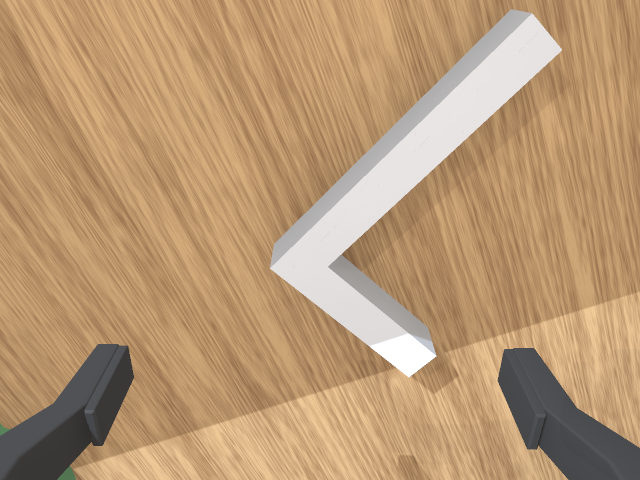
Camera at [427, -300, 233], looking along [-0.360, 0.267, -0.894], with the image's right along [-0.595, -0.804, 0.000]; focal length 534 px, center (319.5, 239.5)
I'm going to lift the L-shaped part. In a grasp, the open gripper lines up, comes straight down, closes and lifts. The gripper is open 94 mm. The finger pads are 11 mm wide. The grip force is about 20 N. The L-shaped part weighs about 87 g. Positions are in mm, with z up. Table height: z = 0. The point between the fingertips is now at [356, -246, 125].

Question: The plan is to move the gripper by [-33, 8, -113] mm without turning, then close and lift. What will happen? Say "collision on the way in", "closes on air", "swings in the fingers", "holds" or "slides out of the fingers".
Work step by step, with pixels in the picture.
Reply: Open fingertips: [246, 256] and [446, 258]
Their height above the table: 12 mm
Way in: clear.
The fingers overlap it by 12 mm from their tips.
Width at the pads: 34 mm
Once gripped, the pads press on it about 20° from head-on.
Weight: about 87 g
Center of mass: [387, 216], 42 mm horizontally from the middle of where it's gripped
The pads can hold that.
Answer: holds
